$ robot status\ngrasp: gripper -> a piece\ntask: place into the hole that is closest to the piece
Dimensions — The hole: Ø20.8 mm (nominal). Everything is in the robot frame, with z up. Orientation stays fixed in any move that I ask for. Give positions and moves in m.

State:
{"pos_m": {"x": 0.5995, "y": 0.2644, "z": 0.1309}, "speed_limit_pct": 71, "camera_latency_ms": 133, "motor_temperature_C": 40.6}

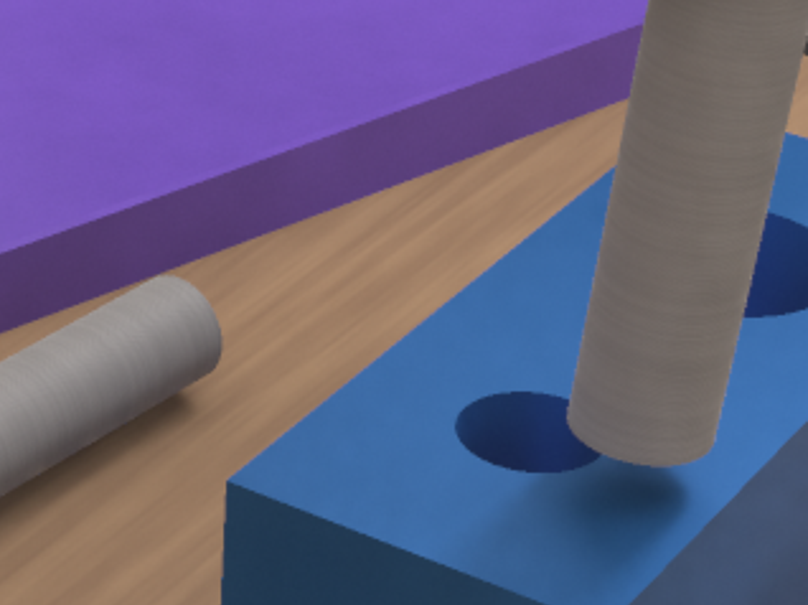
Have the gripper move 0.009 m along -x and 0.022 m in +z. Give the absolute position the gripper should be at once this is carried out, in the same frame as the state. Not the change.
{"x": 0.5905, "y": 0.2644, "z": 0.1529}
